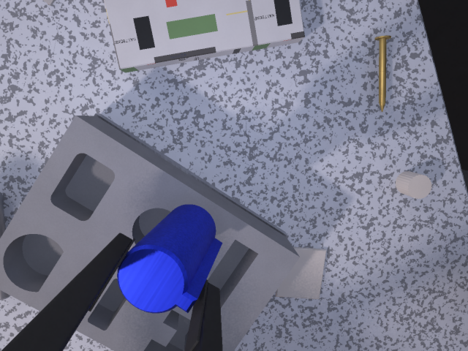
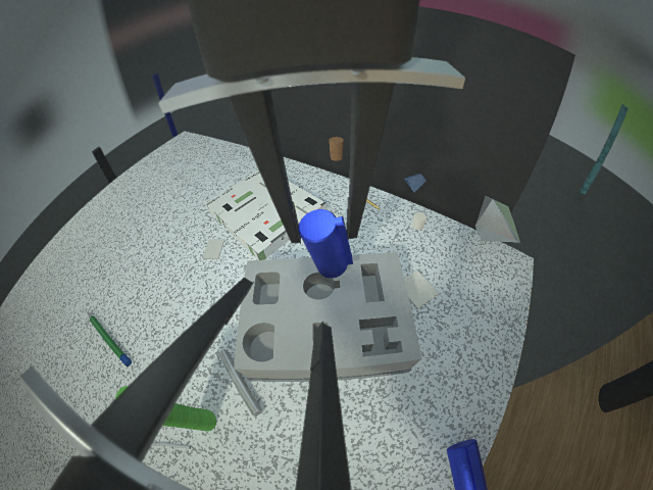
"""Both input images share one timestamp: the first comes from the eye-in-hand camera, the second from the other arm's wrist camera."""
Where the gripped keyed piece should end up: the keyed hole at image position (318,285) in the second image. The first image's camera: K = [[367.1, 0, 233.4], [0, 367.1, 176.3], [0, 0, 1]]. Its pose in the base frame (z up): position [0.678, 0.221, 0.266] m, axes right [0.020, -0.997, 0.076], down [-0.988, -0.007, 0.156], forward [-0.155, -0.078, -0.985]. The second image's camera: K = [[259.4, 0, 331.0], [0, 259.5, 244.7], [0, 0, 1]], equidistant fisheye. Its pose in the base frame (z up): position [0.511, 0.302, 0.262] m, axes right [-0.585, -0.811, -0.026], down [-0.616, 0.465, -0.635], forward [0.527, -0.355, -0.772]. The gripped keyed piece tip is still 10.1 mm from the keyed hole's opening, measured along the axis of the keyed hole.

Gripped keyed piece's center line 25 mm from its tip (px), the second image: (327, 250)
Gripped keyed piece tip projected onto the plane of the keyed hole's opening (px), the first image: (191, 223)
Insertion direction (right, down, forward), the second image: [0.03, 0.64, 0.77]

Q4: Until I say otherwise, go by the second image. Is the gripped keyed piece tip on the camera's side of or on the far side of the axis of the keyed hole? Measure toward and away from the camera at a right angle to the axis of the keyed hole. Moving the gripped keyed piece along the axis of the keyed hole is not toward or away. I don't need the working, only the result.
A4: Far side

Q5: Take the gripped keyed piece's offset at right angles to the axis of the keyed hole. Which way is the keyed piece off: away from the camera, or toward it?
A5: away
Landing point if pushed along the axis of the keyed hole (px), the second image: (332, 270)

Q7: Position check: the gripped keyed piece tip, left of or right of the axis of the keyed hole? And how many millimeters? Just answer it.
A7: 13.4 mm right
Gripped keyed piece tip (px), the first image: (190, 228)
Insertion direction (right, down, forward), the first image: [-0.08, -0.16, 0.98]
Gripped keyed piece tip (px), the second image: (332, 264)
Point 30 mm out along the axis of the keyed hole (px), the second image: (316, 265)

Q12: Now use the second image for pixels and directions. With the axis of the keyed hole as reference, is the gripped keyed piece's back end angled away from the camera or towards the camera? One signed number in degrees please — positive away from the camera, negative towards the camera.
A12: -8

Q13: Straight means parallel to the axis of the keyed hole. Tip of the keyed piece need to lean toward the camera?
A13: Yes

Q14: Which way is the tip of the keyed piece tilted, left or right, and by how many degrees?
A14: Right, 9 degrees

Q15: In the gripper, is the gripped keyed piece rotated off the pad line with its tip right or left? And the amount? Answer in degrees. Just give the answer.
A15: 9 degrees right
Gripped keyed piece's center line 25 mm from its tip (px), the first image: (178, 245)

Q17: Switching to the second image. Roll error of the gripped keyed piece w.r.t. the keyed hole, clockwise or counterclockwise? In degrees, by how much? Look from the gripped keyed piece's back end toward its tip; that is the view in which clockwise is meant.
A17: 1 degree counterclockwise
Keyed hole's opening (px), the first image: (157, 232)
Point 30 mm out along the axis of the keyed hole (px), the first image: (149, 251)

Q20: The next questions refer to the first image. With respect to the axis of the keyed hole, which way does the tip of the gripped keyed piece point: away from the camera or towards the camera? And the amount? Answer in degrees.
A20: 5 degrees towards

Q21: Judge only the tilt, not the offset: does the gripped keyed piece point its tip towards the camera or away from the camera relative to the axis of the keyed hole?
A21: Towards

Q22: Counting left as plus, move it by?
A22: 16.8 mm

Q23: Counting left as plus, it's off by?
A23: -16.8 mm
